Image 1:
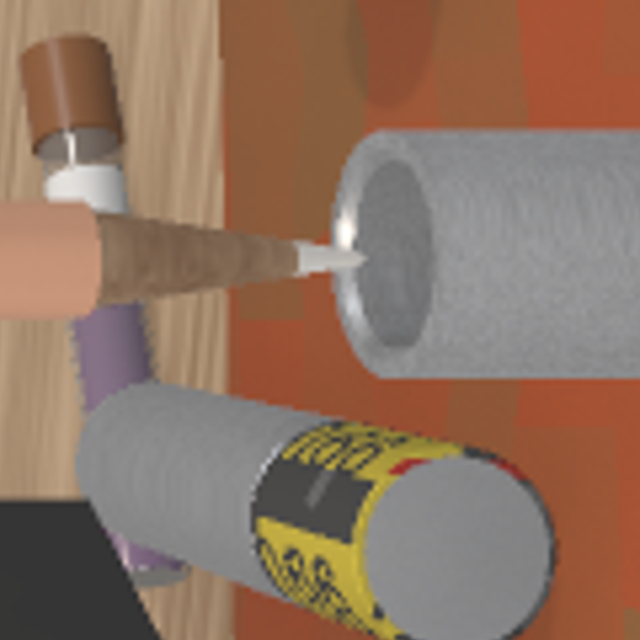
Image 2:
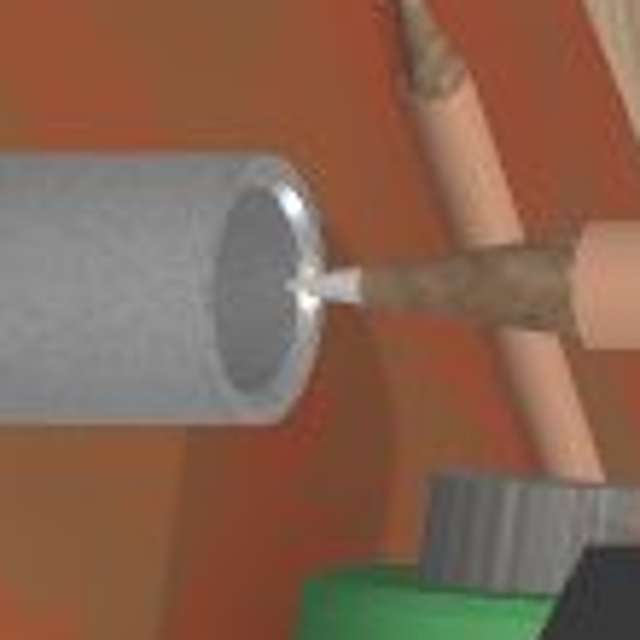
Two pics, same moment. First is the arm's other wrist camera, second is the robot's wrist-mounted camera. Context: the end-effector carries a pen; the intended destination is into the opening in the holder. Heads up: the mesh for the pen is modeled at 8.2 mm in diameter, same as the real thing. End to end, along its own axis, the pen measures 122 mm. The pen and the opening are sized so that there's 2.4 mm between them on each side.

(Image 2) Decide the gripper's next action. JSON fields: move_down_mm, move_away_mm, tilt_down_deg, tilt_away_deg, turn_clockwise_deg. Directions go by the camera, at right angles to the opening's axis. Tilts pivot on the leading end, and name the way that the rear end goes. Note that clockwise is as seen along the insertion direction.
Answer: {"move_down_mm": 0.3, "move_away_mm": 0.1, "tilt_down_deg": 0, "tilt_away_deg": 0, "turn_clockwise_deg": 0}
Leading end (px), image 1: (361, 258)
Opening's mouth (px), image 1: (383, 254)
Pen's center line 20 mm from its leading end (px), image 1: (71, 258)
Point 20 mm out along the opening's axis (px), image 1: (93, 255)
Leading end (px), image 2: (289, 285)
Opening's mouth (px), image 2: (267, 289)
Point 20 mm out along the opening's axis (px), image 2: (582, 290)
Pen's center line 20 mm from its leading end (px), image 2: (605, 284)
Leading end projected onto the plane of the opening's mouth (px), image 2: (266, 285)
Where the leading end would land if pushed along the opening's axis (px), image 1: (382, 258)
